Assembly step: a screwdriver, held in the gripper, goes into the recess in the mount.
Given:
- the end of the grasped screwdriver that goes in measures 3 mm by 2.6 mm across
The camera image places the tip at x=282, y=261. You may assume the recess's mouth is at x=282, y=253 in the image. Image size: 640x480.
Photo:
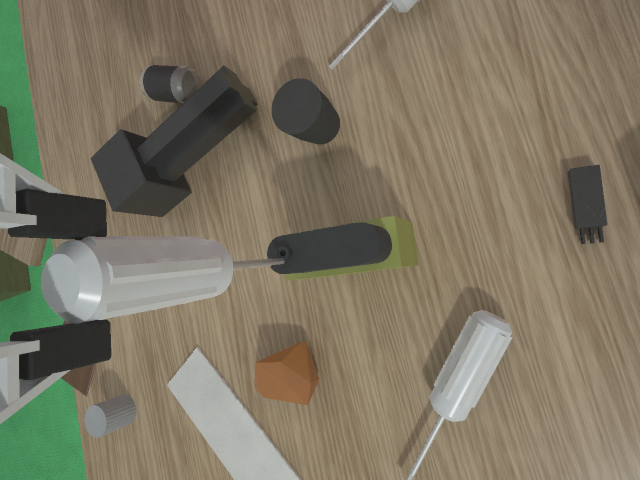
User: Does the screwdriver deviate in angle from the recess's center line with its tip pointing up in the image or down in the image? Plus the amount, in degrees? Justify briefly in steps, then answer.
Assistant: Tip at x=282, y=261
50 mm back along its center line: x=208, y=268
If it were straight, that would be at x=207, y=261
The difference has a component of 6.5 px down in the image
At about 3.04 px/mm, that's 6.5 / 3.04 = 2.1 mm
Its rear end leans asin(2.1 / 50) = 2° that way, so its tip points up in the image
=> up, 2 deg

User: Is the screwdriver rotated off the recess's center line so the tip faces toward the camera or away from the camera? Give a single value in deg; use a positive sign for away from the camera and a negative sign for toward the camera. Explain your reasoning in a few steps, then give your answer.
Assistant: If it were straight, the screwdriver would be seen about 29° from end-on
It's seen about 29° from end-on
Its rear end leans 29 - 29 = 0°
=> 0

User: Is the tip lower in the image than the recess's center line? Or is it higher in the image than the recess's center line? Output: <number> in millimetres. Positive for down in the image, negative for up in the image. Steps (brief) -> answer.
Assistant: Tip at x=282, y=261, recess at x=282, y=253
Gap along the axis ≈ 0.2 mm
Pushed straight in, it lands at x=282, y=261
Its miss has a component of 7.9 px down in the image
Scale that way ≈ 2.28 px/mm
Offset = 7.9 / 2.28 = 3.5 mm
=> +3.5

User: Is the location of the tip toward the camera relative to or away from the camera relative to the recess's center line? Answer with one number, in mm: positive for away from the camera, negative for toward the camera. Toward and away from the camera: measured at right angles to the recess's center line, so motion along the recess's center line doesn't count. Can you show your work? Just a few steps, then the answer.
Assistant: Tip at x=282, y=261, recess at x=282, y=253
Gap along the axis ≈ 0.2 mm
Pushed straight in, it lands at x=282, y=261
Its miss has a component of 0.4 px away from the camera
Scale that way ≈ 1.99 px/mm
Offset = 0.4 / 1.99 = 0.2 mm
=> +0.2

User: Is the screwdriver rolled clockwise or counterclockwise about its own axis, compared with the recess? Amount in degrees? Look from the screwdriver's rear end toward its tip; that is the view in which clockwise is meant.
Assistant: Hard to tell from this view: somewhere between 20 deg clockwise and 19 deg counterclockwise. I'd look again from closer, or from another side.
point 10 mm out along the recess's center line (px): x=271, y=252
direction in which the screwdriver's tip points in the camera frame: [0.40, 0.00, 0.92]
